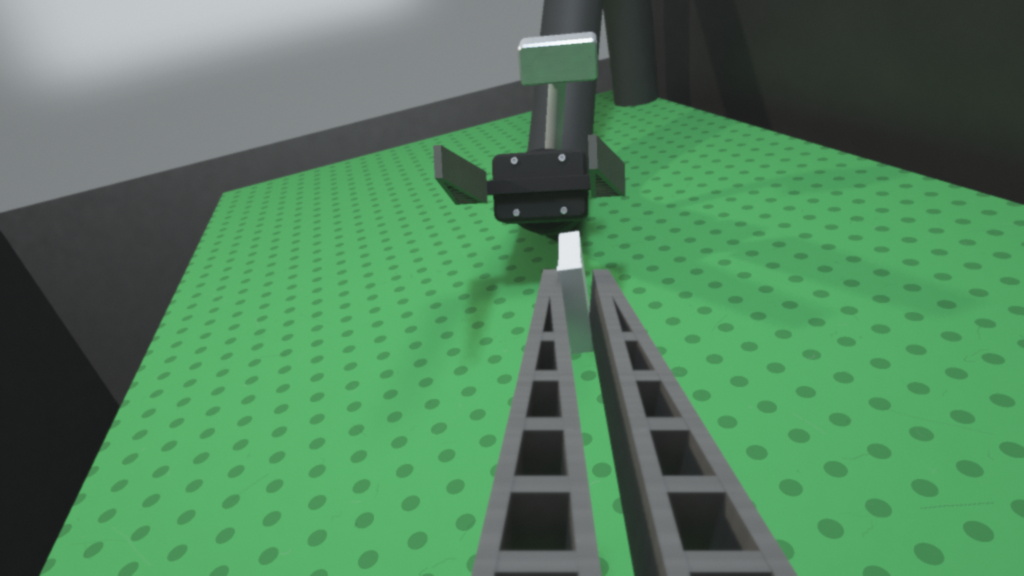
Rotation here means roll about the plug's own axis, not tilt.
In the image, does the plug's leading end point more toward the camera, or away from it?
away
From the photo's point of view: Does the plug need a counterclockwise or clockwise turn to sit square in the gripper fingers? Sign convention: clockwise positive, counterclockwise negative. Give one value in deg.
11
